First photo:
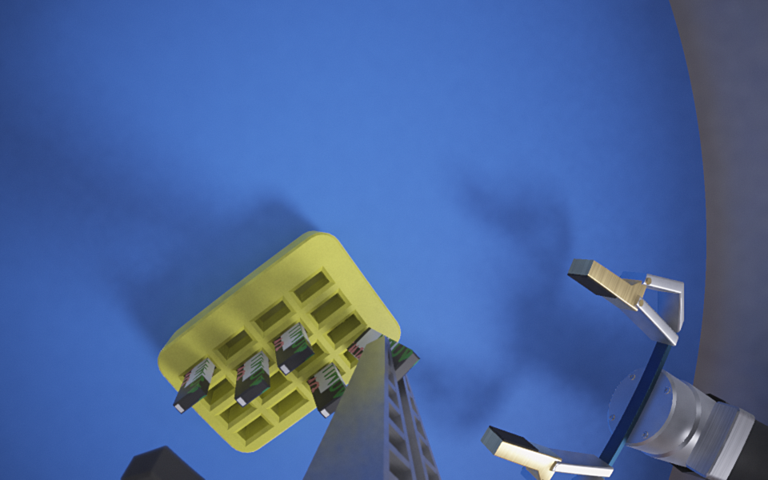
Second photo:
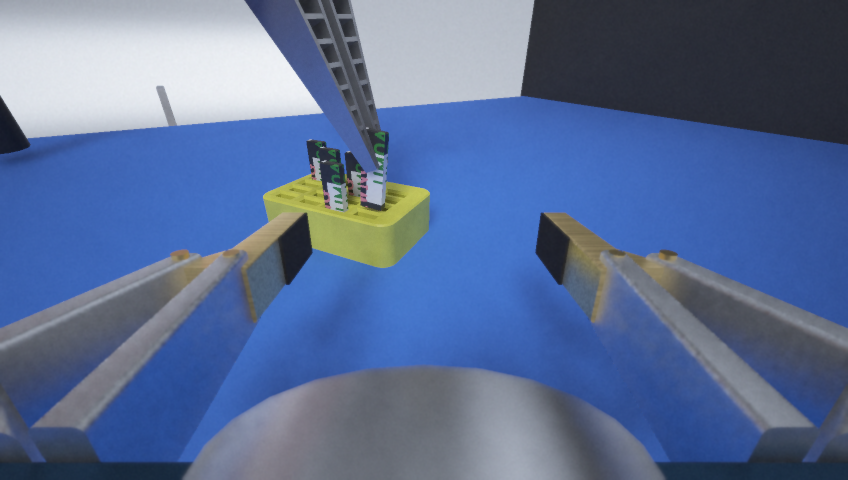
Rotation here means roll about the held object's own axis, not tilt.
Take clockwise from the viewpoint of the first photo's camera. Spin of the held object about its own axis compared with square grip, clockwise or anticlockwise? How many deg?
anticlockwise, 5°
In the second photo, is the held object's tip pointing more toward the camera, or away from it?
away
